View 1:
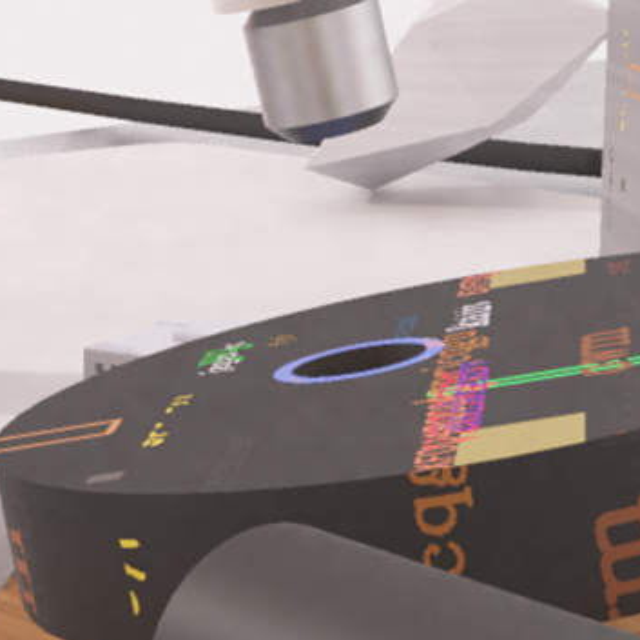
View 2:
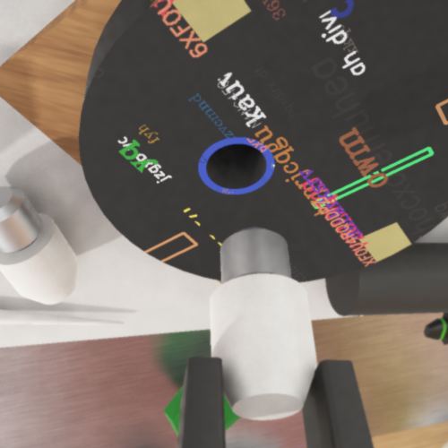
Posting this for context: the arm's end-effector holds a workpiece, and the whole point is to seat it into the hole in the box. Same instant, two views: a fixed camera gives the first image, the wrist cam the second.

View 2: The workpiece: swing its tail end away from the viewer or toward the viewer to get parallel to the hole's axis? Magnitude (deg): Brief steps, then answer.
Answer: If it were straight, the workpiece would be seen about 50° from end-on
It's seen about 54° from end-on
Its tail end leans 54 - 50 = 4° away from the viewer, so its leading end points toward the viewer
Answer: 4° toward

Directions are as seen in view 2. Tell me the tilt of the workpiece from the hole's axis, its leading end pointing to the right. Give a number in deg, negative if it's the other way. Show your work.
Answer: Leading end at (253, 241)
30 mm back along its center line: (265, 379)
If it were straight, that would be at (267, 374)
The difference has a component of 2.3 px to the left
At about 5.81 px/mm, that's 2.3 / 5.81 = 0.4 mm
Its tail end leans asin(0.4 / 30) = 1° that way, so its leading end points to the right
Answer: 1

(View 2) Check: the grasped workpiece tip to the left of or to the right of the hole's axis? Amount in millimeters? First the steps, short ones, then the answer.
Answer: Leading end at (253, 241), hole at (236, 167)
Gap along the axis ≈ 23.3 mm
Pushed straight in, it lands at (244, 164)
Its miss has a component of 8.7 px to the right
Scale that way ≈ 4.35 px/mm
Offset = 8.7 / 4.35 = 2.0 mm
Answer: 2.0 mm right
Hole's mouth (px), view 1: (359, 360)
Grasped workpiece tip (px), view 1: (336, 129)
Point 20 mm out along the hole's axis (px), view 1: (323, 165)
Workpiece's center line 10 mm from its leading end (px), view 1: (313, 30)
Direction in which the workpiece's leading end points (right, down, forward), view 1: [0.24, 0.93, 0.27]
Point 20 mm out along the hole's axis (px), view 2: (242, 231)
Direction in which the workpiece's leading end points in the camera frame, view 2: [-0.03, -0.80, 0.60]
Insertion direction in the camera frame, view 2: [-0.04, -0.76, 0.65]
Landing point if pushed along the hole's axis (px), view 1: (377, 358)
